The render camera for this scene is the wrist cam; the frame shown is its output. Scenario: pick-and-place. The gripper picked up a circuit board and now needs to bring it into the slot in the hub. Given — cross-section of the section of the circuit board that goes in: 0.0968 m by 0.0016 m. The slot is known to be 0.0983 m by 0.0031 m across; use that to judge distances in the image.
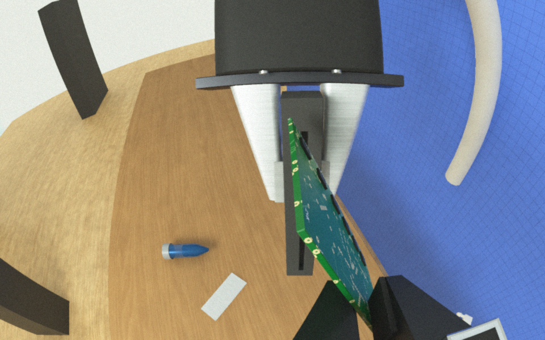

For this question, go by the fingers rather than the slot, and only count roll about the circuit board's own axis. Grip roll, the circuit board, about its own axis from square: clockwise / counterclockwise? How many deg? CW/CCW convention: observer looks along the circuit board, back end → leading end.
27° counterclockwise
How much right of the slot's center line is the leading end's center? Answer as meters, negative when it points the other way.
0.0176
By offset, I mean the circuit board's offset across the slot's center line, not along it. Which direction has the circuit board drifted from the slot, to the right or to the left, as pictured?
It has drifted to the right.
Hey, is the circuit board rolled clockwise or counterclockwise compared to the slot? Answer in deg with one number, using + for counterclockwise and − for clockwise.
27
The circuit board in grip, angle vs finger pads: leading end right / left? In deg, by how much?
3° left
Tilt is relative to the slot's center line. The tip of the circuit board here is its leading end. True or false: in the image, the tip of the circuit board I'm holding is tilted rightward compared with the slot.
False
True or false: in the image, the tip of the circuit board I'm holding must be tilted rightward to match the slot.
True
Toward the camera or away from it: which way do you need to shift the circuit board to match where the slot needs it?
Away
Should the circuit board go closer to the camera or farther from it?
Farther
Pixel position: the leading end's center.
(337, 205)
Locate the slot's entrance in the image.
(303, 217)
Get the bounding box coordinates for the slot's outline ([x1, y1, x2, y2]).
[299, 134, 308, 269]
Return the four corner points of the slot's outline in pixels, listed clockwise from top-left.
(301, 134), (308, 134), (303, 269), (299, 269)
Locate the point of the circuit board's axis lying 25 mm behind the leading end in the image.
(347, 245)
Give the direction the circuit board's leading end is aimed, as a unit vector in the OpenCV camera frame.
[0.03, -0.52, 0.86]
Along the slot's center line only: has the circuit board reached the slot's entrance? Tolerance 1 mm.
no
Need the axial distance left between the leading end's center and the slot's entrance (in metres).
0.0104
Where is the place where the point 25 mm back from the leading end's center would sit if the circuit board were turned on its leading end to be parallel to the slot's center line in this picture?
(344, 245)
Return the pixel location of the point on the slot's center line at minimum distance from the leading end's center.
(303, 230)
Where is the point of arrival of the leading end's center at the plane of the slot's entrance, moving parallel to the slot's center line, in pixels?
(334, 192)
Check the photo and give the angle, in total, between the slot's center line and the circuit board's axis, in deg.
3
